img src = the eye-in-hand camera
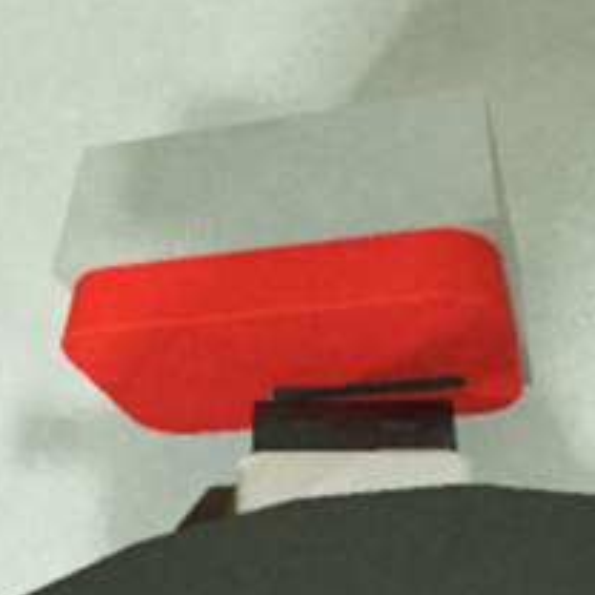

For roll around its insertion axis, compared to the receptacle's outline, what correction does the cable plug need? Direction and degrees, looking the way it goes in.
Counterclockwise 16°

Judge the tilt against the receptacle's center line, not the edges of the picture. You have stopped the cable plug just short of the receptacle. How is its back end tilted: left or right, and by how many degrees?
Right, 3°

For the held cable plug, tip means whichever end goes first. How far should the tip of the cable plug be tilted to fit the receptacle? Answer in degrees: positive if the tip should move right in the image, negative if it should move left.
+3°

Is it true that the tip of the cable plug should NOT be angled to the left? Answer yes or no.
yes

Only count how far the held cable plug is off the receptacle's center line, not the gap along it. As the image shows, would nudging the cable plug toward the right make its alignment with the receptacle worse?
No

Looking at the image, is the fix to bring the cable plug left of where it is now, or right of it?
The fix is to bring it right.

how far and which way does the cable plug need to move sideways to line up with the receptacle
1.8 mm right

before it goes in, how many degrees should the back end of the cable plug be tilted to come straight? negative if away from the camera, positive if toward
+3°

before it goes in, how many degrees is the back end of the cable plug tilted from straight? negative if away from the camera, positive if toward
-3°

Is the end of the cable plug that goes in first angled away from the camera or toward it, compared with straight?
toward
